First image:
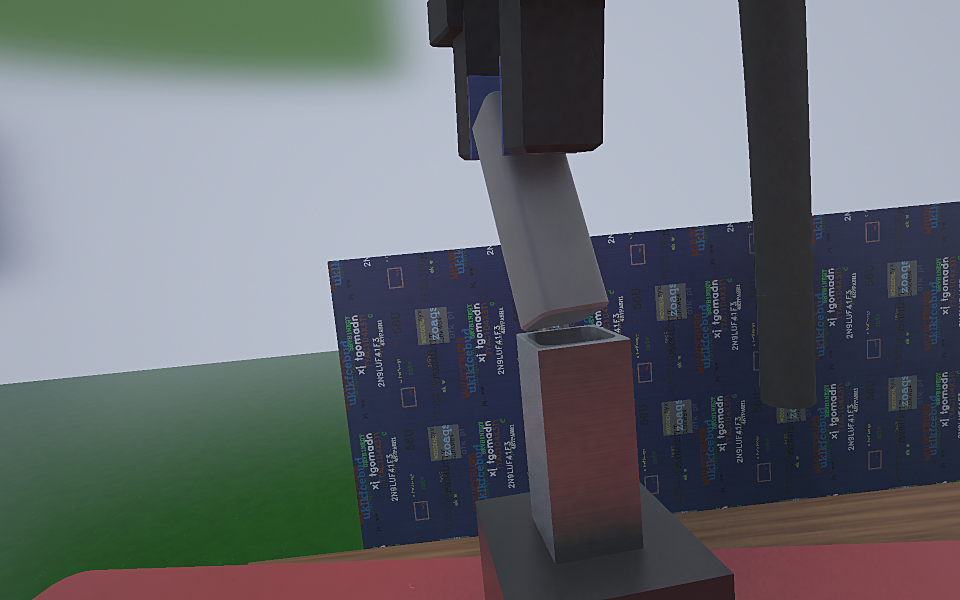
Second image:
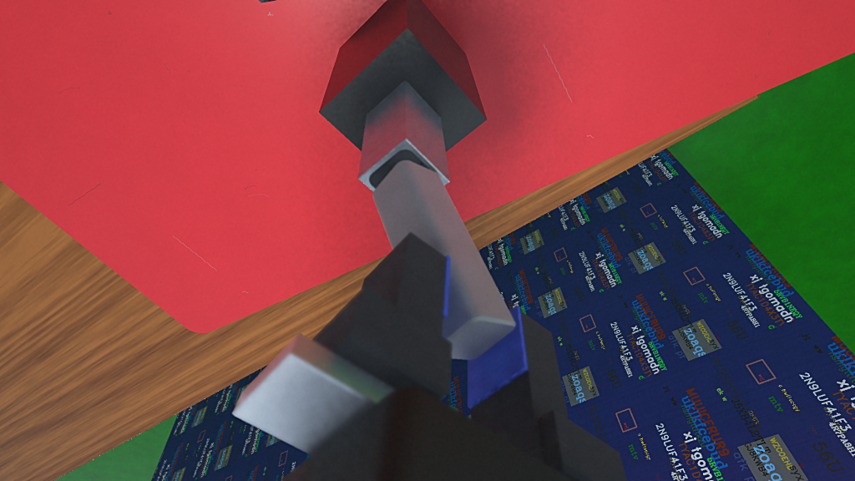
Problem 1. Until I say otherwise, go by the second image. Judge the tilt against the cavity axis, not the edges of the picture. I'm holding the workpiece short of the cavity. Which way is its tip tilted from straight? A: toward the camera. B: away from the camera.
A
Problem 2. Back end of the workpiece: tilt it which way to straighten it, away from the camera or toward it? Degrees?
Toward the camera, 13°
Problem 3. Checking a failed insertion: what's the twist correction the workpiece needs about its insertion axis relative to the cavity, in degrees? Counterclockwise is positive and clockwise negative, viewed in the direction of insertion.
-10°
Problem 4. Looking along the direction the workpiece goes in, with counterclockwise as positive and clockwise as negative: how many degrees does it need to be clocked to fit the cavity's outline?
-10°
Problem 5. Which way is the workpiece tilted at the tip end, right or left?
Left
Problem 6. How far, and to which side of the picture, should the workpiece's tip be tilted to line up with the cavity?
17° to the right
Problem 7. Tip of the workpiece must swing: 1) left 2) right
2
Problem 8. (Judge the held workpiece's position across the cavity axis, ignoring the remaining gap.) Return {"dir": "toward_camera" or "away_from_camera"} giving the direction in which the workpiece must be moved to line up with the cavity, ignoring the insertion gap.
{"dir": "away_from_camera"}
